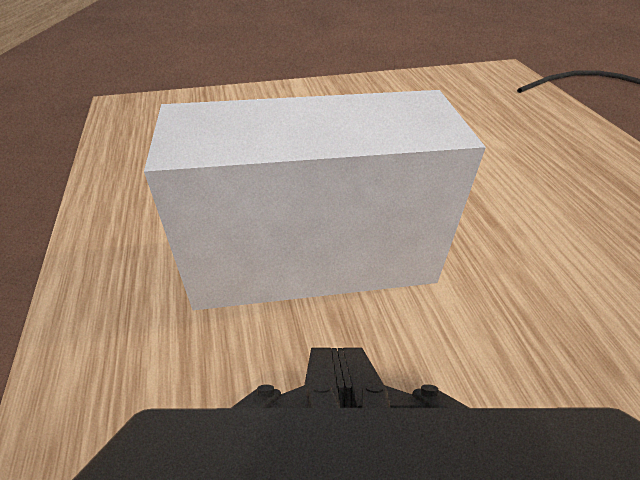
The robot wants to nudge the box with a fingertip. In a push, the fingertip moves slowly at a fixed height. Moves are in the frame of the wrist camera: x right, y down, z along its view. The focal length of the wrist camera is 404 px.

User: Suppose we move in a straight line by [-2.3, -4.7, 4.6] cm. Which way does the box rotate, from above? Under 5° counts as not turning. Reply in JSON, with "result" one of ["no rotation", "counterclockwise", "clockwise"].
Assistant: {"result": "clockwise"}

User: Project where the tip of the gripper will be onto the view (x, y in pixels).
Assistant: [287, 239]

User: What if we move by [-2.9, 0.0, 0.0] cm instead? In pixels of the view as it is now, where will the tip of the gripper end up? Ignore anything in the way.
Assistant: [262, 360]
